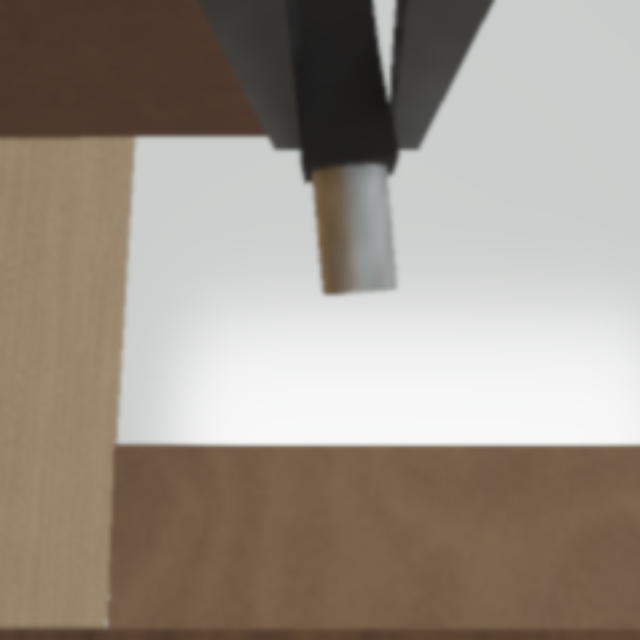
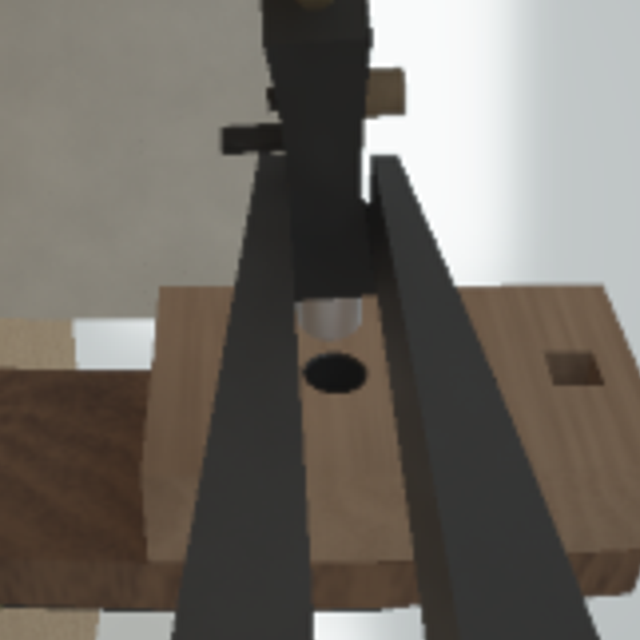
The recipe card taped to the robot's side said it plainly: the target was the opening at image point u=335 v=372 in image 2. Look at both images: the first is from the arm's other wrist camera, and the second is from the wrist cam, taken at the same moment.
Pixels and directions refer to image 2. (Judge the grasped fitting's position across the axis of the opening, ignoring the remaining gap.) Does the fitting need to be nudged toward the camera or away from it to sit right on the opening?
Away from it
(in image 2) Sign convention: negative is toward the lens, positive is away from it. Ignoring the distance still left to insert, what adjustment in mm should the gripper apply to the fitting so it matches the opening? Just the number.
12.5
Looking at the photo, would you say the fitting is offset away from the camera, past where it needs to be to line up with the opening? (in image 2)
No
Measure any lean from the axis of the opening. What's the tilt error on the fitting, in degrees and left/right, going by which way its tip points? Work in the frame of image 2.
4° right
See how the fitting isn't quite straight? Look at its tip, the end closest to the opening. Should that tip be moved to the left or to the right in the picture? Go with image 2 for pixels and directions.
Left
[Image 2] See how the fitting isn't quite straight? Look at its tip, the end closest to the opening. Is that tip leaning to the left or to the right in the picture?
Right
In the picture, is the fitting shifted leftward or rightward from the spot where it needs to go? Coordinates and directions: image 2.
It's shifted leftward.
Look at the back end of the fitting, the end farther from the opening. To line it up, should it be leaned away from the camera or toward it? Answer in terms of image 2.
Away
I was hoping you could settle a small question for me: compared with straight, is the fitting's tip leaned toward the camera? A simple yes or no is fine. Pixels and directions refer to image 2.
No
